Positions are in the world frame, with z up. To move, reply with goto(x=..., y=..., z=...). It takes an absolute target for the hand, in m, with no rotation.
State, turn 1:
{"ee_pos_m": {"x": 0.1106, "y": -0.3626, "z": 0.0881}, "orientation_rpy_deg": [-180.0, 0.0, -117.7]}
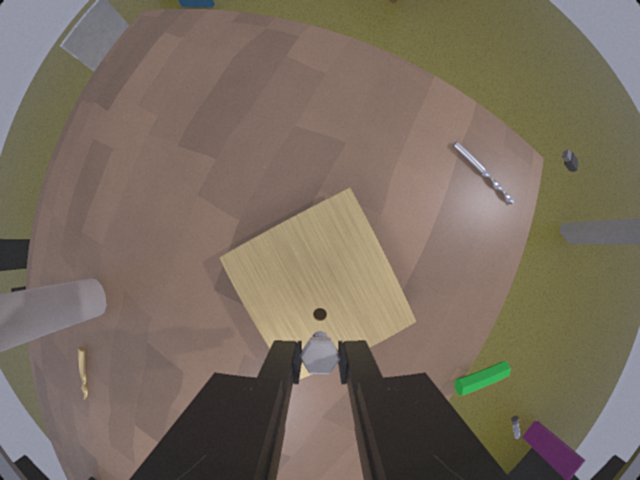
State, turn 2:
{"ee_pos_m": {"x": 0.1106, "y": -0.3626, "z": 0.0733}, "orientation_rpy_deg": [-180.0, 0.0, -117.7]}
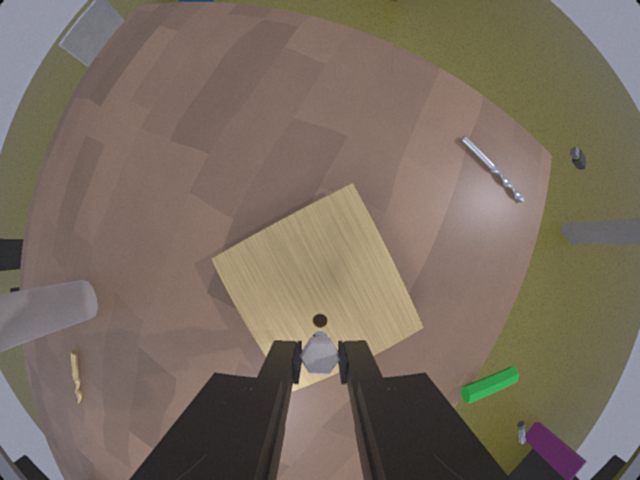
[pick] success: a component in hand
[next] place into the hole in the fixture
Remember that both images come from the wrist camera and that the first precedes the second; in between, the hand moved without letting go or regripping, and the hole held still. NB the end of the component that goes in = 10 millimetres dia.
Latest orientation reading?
[-180.0, 0.0, -117.7]
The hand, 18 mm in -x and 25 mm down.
goto(x=0.0926, y=-0.3626, z=0.0483)
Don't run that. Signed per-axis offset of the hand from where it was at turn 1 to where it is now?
{"x": 0.0000, "y": 0.0000, "z": -0.0148}
